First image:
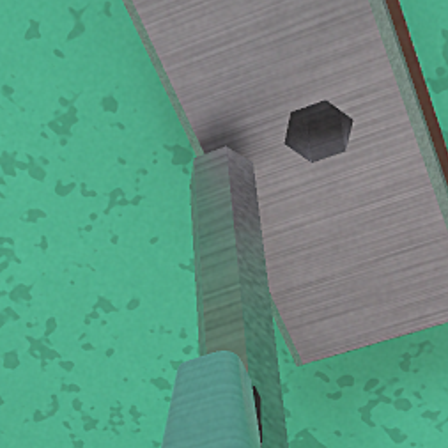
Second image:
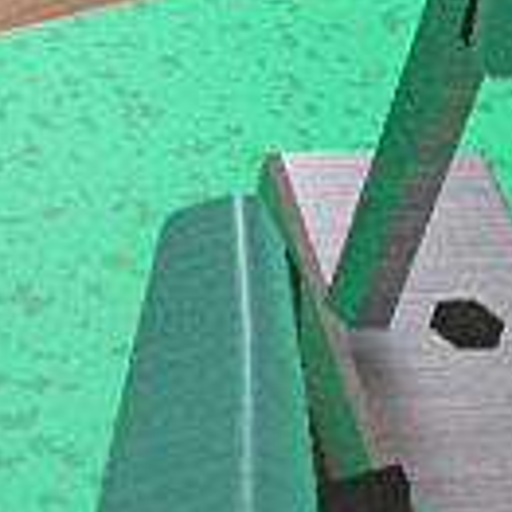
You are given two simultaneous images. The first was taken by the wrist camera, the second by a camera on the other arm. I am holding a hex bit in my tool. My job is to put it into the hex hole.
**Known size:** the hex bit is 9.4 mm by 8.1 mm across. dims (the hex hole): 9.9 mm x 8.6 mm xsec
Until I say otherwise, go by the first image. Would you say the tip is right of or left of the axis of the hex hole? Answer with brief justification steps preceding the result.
Tip at [220, 171], hex hole at [318, 131]
Gap along the axis ≈ 2.9 mm
Pushed straight in, it lands at [221, 161]
Its miss has a component of 98.9 px left
Scale that way ≈ 7.31 px/mm
Offset = 98.9 / 7.31 = 13.5 mm
=> left
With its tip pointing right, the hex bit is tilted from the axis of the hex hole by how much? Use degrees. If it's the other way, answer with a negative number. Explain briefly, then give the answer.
Tip at [220, 171]
30 mm back along its center line: [234, 323]
If it were straight, that would be at [220, 307]
The difference has a component of 13.1 px right
At about 8.49 px/mm, that's 13.1 / 8.49 = 1.5 mm
Its back end leans asin(1.5 / 30) = 3° that way, so its tip points left
=> -3
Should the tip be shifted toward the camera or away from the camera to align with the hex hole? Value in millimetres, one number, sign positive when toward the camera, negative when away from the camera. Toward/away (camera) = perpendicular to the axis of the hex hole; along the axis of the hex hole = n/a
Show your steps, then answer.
The first image: tip at [220, 171], hex hole at [318, 131]
The second image: tip at [359, 307], hex hole at [467, 324]
Let g be the gap along the axis, d the offset away from the first image's camera, and s the offset to the right in the first image
s ≈ -13.5 mm
In the first image it looks 3.5 mm out along the axis: 0.5 g + 0.86 d + 0.07 s = 3.5
In the second image it looks -1.9 mm out along the axis: 0.75 g - 0.65 d + 0.13 s = -1.9
Solving: g = 2.9 mm, d = 3.5 mm
=> 3.5
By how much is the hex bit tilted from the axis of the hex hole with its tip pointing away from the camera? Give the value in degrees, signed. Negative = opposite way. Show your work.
If it were straight, the hex bit would be seen about 32° from end-on
It's seen about 37° from end-on
Its back end leans 37 - 32 = 5° away from the camera, so its tip points toward the camera
=> -5
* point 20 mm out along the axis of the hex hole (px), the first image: [328, 213]
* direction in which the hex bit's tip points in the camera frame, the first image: [-0.02, -0.69, 0.73]
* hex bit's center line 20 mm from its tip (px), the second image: [401, 189]
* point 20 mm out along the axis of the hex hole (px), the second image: [506, 198]
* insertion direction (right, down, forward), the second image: [-0.12, 0.76, 0.64]
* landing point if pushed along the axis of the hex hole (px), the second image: [354, 324]
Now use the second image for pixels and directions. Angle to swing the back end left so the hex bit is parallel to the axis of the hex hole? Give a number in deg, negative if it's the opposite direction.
4
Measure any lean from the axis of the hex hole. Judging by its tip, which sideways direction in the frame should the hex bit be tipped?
Right
